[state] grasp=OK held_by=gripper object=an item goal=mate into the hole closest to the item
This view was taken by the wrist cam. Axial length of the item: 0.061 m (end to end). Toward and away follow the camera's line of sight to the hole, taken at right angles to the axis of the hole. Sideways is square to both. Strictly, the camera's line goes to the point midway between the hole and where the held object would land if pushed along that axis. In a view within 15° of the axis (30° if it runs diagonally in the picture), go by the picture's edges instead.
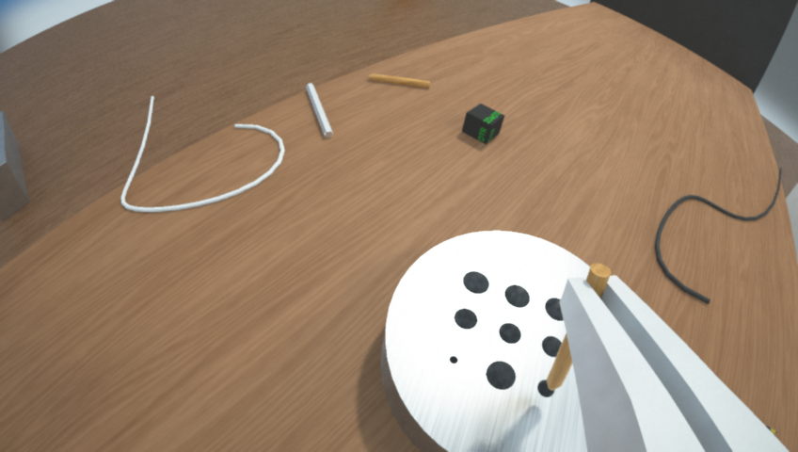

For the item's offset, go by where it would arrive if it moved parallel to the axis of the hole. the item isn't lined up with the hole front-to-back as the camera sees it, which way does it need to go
back, away from the camera
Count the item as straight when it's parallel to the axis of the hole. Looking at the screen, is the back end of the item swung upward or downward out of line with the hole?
upward
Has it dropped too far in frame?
Yes
